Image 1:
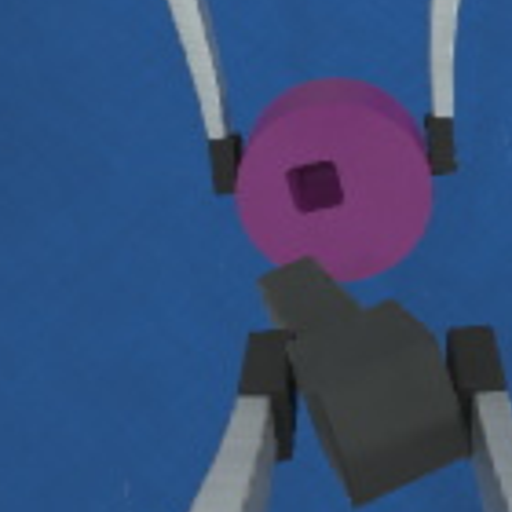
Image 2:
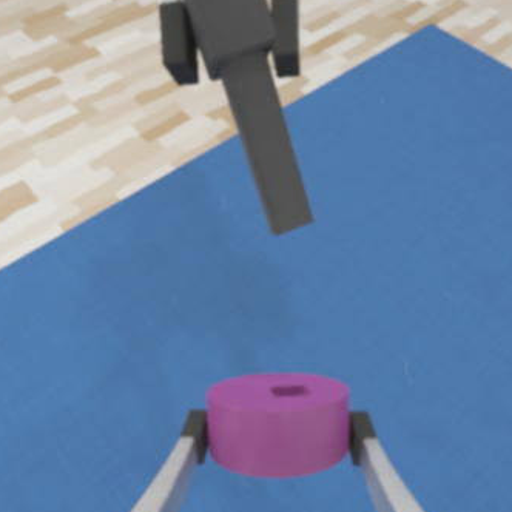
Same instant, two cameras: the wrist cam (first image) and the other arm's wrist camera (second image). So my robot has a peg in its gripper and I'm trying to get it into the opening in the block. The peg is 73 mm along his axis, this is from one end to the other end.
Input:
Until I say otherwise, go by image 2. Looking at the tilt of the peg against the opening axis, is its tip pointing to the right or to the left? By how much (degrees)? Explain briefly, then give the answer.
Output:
Tip at (292, 227)
50 mm back along its center line: (242, 66)
If it were straight, that would be at (289, 71)
The difference has a component of 44.7 px to the left
At about 3.15 px/mm, that's 44.7 / 3.15 = 14.2 mm
Its back end leans asin(14.2 / 50) = 16° that way, so its tip points to the right
So: 16 degrees right
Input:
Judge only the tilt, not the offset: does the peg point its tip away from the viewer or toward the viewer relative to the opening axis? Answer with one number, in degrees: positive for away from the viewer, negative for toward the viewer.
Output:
14
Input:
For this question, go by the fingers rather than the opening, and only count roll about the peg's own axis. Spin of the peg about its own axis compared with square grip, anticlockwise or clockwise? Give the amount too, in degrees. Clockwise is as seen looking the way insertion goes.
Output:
18 degrees anticlockwise
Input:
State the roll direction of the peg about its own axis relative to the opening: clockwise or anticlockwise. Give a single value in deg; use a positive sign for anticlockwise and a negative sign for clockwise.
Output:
4
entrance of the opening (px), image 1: (315, 187)
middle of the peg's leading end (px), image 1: (295, 293)
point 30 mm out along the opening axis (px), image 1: (309, 236)
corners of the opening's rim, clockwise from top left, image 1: (283, 169), (334, 158), (346, 204), (296, 215)
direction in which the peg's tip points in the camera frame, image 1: [-0.26, -0.12, 0.96]
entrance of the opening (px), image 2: (290, 390)
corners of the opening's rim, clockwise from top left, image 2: (269, 387), (305, 385), (312, 395), (273, 397)
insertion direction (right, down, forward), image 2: [0.02, 0.99, 0.16]
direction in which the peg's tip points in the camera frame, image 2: [0.31, 0.88, 0.36]
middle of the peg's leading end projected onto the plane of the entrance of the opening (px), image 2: (294, 391)
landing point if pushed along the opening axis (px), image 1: (308, 184)
